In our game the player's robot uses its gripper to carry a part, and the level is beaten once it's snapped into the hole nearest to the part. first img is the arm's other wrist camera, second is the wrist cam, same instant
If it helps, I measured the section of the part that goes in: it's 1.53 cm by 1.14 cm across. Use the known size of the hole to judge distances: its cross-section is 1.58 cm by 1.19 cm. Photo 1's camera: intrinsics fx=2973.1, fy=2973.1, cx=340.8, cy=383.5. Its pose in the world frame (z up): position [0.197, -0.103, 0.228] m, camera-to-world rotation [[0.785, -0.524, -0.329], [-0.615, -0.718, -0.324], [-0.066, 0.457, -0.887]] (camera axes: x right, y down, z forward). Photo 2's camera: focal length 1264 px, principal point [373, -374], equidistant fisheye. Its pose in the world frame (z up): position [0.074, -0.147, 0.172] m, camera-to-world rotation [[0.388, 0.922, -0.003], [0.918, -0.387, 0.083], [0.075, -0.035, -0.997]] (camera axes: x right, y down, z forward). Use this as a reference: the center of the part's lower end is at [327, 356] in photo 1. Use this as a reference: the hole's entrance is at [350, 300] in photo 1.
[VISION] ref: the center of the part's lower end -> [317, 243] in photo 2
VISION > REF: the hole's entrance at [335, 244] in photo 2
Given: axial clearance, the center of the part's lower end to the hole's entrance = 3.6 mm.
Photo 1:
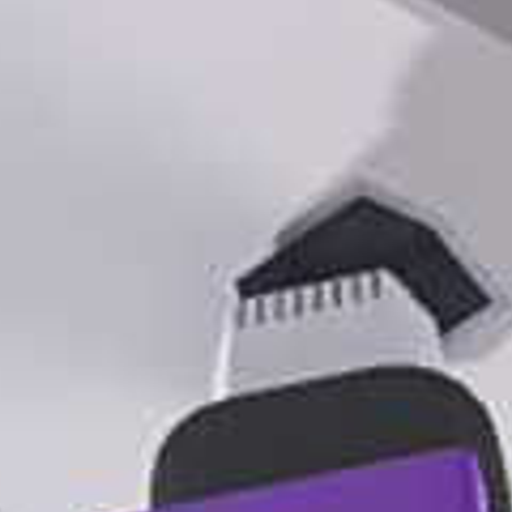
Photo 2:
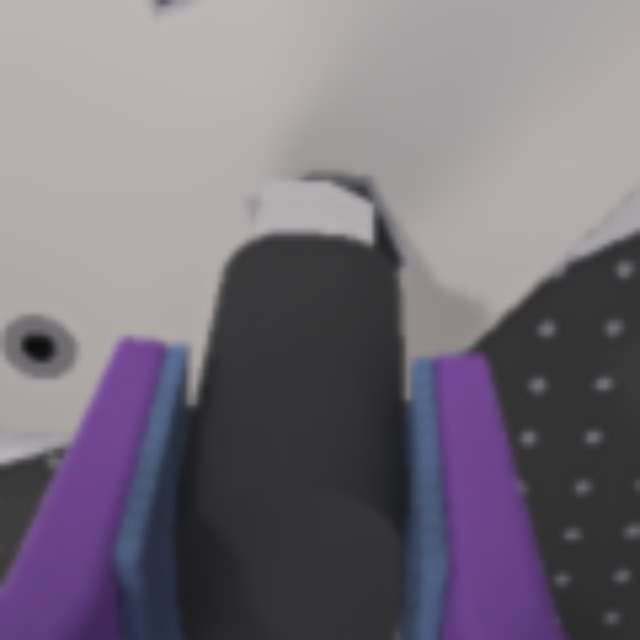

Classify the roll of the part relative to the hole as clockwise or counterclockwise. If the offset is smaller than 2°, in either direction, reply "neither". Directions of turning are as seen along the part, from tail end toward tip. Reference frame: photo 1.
Clockwise

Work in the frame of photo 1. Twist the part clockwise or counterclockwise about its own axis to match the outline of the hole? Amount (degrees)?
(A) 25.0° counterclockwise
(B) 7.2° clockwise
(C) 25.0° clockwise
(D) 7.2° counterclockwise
A

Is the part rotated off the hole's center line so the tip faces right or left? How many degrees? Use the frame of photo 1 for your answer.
Left, 5.2°

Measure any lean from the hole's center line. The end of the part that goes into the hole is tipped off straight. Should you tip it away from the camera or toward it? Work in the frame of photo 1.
away

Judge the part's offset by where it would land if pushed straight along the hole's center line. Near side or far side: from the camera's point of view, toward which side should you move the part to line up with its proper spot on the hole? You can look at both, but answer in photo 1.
Near side

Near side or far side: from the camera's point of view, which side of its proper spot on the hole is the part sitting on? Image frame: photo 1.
Far side

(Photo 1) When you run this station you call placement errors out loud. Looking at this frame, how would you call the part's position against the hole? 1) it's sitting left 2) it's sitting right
1

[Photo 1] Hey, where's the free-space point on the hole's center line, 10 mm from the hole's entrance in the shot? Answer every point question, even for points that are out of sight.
[340, 366]

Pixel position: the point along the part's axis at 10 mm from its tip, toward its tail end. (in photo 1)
[330, 432]

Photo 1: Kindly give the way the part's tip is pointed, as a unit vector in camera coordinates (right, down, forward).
[-0.02, -0.51, 0.86]

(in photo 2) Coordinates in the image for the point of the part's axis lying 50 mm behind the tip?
[290, 566]

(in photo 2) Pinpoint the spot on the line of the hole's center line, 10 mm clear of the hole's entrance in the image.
[340, 285]

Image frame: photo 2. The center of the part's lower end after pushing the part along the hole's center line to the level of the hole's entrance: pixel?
[316, 229]

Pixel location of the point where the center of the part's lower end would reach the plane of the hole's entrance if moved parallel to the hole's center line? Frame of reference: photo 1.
[331, 332]

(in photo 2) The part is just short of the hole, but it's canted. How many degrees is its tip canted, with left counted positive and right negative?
-4.6°

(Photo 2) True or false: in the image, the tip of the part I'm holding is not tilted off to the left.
True

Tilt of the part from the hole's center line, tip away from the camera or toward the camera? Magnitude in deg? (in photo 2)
Toward, 3.6°
